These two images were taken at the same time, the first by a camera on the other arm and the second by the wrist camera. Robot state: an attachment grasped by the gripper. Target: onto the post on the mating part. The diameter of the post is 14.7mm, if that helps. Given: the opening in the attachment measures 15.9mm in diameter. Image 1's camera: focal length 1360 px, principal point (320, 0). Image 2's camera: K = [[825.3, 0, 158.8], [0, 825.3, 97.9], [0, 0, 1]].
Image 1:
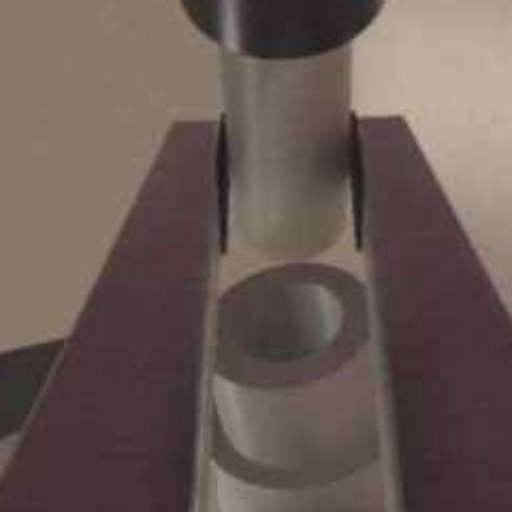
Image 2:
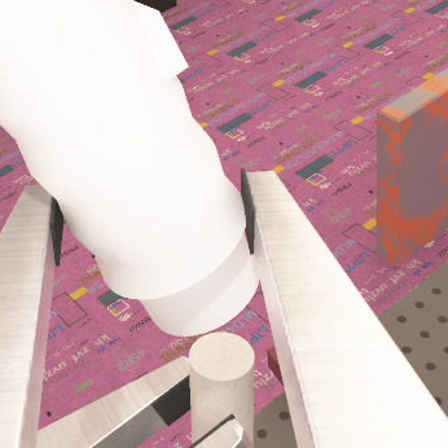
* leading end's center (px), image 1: (287, 320)
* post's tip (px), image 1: (291, 211)
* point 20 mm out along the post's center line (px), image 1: (293, 284)
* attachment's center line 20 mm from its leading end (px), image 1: (311, 423)
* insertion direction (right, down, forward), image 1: [0.00, -0.63, -0.77]
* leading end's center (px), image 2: (205, 288)
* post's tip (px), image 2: (221, 355)
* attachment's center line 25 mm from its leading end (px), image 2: (151, 201)
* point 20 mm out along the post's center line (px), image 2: (220, 287)
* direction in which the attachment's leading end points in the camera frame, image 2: [0.44, 0.78, 0.44]
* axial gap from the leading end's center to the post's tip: 22.3 mm
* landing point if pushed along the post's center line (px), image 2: (206, 366)
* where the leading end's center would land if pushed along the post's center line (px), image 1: (283, 241)

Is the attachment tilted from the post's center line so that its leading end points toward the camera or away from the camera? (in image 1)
away

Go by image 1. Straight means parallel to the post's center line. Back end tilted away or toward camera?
toward

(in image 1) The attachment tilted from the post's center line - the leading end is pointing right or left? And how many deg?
9 deg left

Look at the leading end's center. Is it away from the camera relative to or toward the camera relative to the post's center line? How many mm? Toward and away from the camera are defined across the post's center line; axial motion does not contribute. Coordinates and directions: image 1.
4.4 mm toward

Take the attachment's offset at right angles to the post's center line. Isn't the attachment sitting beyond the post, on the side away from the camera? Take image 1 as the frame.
No
